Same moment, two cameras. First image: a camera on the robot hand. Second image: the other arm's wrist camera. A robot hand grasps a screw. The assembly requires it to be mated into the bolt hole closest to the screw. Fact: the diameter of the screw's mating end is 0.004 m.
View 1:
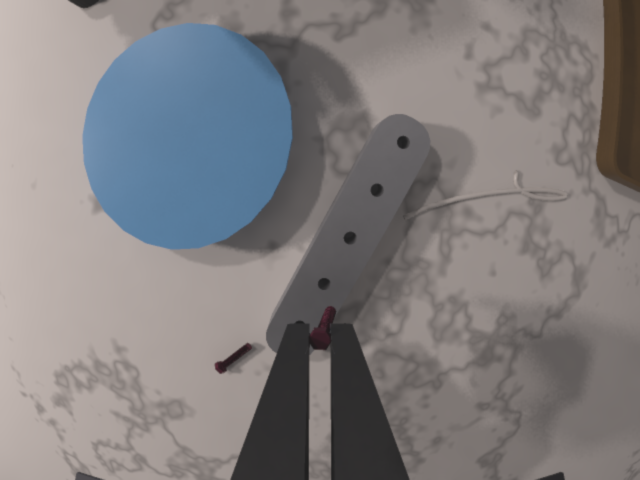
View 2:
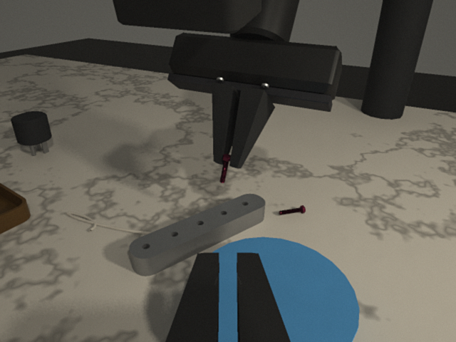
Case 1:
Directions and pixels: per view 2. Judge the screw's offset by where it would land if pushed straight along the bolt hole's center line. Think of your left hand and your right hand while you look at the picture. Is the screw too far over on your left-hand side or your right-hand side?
It's too far over on the left-hand side.
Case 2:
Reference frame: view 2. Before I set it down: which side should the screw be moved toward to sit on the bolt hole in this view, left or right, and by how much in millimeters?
Right, 1.6 millimeters
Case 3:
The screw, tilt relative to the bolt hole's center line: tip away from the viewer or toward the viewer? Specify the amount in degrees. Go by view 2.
5° away
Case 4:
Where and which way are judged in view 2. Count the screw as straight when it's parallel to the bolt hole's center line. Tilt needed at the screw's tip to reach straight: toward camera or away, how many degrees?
Toward, 5°
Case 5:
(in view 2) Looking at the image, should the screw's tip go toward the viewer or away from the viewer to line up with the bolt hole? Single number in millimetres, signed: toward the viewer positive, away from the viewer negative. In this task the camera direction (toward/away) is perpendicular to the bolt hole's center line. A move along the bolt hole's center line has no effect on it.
1.1
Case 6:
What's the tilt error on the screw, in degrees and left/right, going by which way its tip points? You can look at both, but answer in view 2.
9° left
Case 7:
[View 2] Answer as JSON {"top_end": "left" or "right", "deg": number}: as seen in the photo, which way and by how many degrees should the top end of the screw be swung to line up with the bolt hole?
{"top_end": "left", "deg": 9}
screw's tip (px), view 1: (330, 311)
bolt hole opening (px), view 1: (324, 284)
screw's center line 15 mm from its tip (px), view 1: (323, 329)
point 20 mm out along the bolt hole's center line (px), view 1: (324, 301)
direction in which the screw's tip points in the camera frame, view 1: [0.17, -0.19, 0.97]
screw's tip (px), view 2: (222, 181)
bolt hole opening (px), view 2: (223, 212)
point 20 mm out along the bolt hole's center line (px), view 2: (224, 191)
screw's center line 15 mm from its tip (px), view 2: (225, 165)
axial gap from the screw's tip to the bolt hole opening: 27.8 mm
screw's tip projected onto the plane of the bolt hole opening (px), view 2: (221, 212)
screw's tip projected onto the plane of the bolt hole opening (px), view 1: (328, 284)
